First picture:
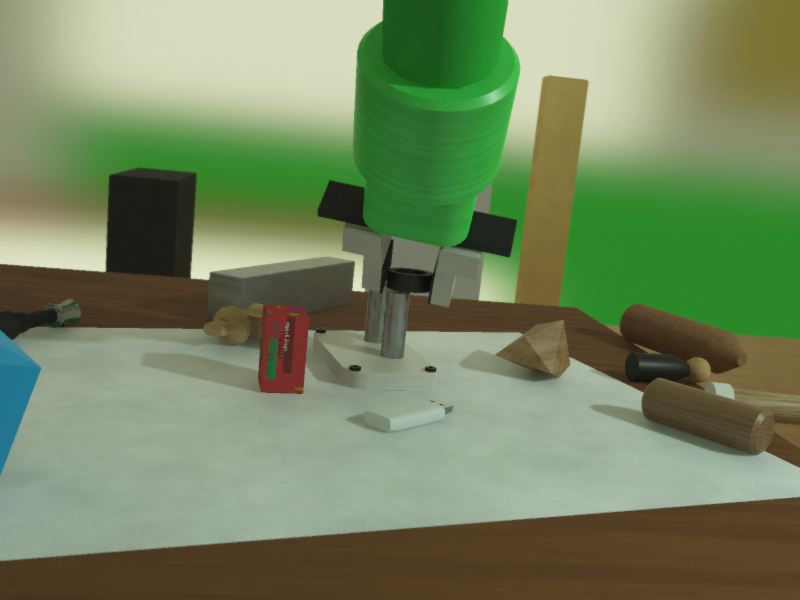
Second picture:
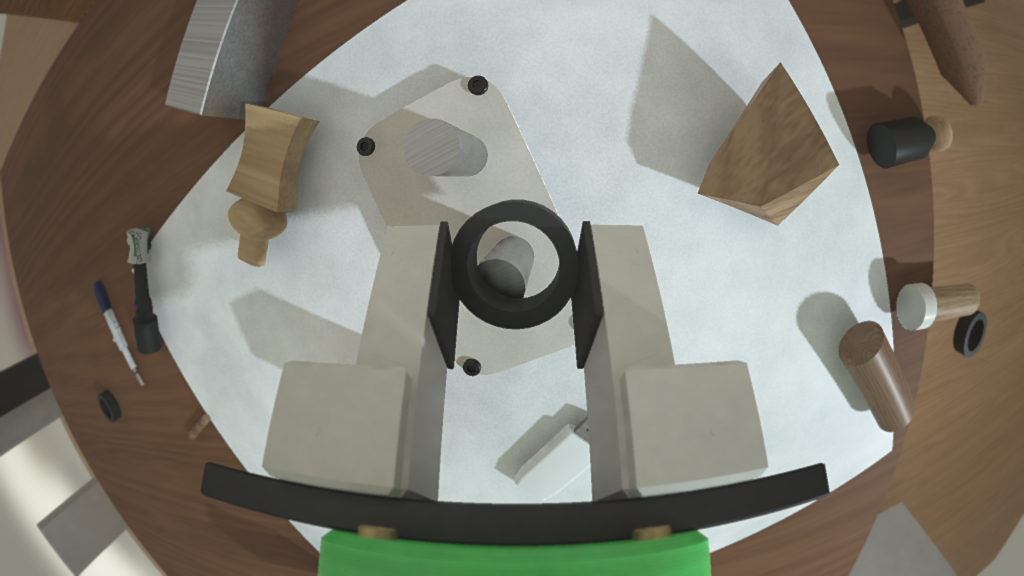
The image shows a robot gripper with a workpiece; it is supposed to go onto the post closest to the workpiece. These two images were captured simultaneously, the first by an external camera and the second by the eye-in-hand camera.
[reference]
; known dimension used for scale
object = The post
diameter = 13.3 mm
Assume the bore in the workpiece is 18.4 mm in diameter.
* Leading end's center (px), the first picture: x=408, y=288
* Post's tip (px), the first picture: x=398, y=291
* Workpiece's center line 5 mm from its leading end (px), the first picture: x=409, y=279
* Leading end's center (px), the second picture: x=517, y=258
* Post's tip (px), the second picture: x=496, y=287
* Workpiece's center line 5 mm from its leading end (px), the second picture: x=515, y=262
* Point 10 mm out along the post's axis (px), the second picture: x=489, y=300
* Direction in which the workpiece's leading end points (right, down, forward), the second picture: [0.12, -0.26, 0.96]
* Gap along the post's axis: 1 mm
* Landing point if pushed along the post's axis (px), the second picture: x=518, y=257
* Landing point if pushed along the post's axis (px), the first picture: x=408, y=290

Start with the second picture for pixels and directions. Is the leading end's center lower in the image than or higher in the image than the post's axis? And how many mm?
7 mm higher

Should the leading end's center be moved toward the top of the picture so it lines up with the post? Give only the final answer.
No

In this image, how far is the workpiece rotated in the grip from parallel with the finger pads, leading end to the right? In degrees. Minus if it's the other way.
+6
